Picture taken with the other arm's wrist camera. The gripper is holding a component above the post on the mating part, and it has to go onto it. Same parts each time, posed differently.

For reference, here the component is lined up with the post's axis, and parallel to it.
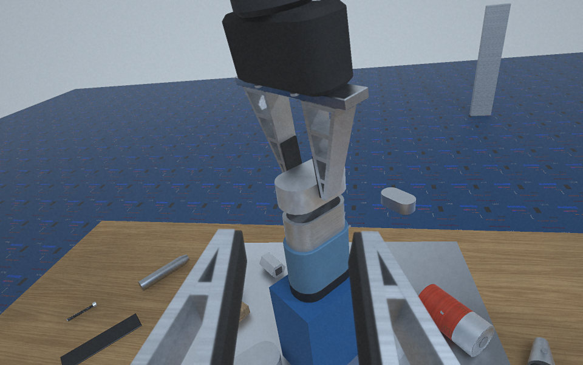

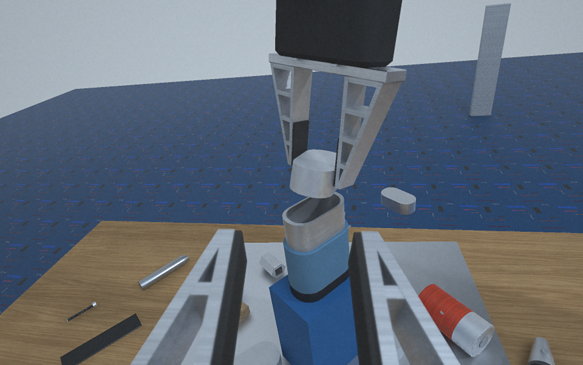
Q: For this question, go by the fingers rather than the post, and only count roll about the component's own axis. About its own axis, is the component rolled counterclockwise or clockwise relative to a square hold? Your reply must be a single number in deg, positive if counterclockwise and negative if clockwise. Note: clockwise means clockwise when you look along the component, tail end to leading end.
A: 31
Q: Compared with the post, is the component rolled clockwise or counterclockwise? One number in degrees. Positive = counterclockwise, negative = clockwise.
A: 31
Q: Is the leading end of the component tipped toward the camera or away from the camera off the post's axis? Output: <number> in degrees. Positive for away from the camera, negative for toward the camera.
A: -10

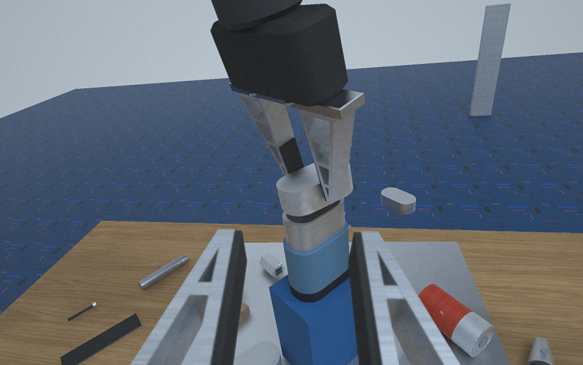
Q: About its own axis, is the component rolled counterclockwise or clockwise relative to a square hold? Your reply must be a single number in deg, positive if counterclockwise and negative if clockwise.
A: -10
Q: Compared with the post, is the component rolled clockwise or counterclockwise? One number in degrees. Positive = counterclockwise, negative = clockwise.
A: -10
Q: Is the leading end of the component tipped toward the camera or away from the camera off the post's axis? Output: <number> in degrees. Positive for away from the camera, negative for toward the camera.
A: -3

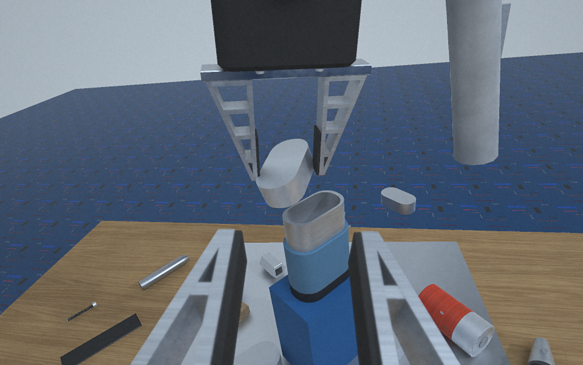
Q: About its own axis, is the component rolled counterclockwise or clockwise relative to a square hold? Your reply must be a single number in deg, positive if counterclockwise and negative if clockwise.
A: -28
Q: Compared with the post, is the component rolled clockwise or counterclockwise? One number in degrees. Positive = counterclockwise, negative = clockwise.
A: 30
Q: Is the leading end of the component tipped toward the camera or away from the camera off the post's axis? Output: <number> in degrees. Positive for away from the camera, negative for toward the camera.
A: 9

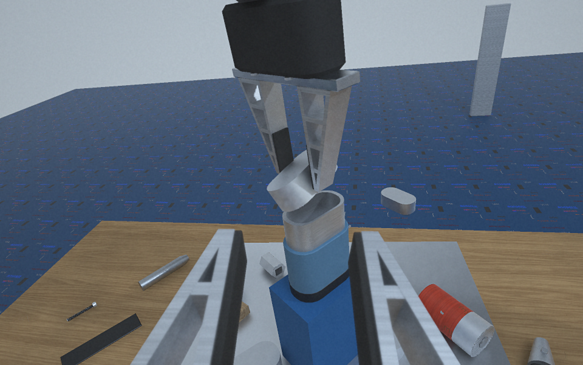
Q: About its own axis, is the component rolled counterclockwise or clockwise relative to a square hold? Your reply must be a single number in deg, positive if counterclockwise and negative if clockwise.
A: 10
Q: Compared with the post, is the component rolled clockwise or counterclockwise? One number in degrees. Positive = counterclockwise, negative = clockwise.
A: 8
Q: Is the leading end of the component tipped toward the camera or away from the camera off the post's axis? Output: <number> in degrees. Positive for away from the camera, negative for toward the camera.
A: -8

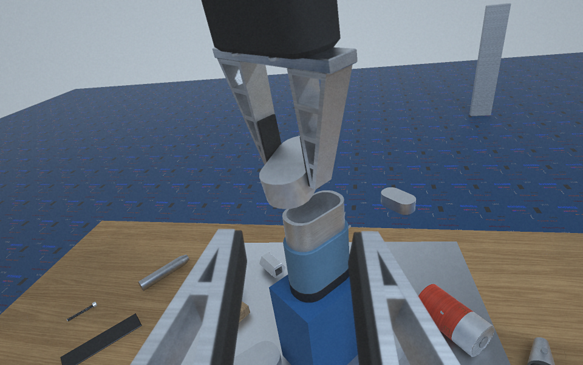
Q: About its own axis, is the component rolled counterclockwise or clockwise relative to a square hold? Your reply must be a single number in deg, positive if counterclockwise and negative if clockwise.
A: 26
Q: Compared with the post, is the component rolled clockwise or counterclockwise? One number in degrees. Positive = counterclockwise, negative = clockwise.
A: 26
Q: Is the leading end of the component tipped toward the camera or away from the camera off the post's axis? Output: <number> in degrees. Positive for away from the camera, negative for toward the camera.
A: 6

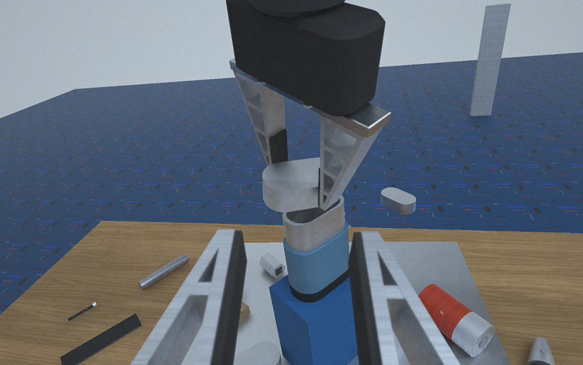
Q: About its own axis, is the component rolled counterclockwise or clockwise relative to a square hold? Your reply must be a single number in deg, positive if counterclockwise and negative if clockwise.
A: -29
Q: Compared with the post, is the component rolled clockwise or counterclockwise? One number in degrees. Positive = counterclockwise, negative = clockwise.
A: -25
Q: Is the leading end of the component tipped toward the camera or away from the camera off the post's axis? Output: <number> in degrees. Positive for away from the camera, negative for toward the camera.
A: 10

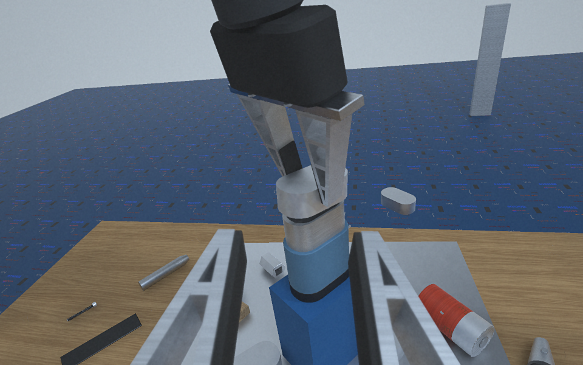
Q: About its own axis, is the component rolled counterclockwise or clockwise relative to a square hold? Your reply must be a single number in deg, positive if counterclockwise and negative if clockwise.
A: 0
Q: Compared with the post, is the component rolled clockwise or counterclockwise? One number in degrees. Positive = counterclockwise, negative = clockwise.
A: 0
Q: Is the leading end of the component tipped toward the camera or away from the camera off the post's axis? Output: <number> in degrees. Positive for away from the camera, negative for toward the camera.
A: -3
